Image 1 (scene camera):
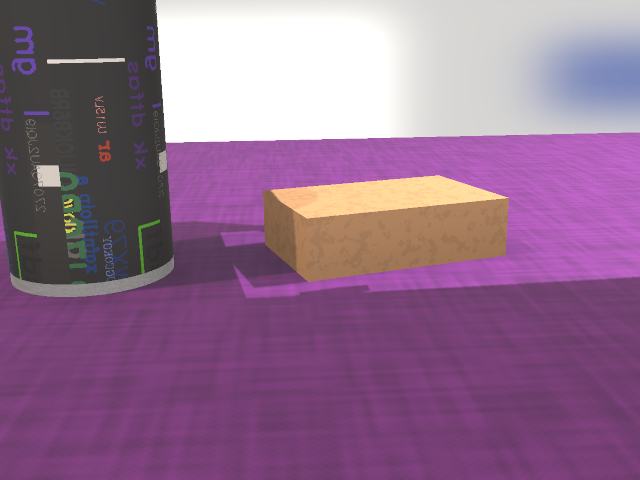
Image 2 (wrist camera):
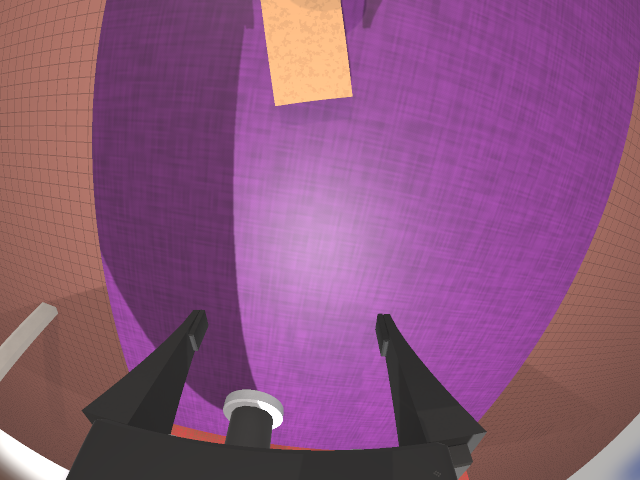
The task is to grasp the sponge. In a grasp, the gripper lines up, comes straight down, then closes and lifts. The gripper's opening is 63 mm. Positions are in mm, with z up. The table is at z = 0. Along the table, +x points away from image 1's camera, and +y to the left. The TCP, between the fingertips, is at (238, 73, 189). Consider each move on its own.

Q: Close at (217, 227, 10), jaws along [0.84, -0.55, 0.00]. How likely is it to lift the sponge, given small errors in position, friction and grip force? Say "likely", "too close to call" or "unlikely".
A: unlikely

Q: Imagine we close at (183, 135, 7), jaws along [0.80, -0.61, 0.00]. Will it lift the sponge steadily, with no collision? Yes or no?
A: No

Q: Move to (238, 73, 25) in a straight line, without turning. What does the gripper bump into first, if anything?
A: Nothing

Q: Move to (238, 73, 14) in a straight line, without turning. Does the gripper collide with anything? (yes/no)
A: no
